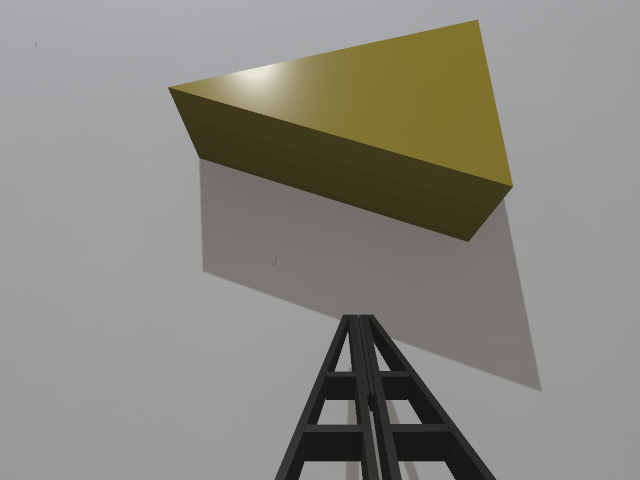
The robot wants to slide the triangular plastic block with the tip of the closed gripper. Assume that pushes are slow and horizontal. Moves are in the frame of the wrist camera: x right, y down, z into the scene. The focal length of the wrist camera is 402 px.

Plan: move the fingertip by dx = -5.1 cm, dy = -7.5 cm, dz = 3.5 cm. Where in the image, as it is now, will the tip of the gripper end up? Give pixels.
[199, 82]

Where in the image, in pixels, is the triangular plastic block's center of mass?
[376, 130]

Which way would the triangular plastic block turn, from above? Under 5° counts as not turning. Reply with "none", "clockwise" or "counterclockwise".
clockwise

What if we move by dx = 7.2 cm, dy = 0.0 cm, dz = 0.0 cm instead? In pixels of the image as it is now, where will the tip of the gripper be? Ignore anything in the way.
[637, 321]

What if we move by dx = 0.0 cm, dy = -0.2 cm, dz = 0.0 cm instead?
[357, 314]
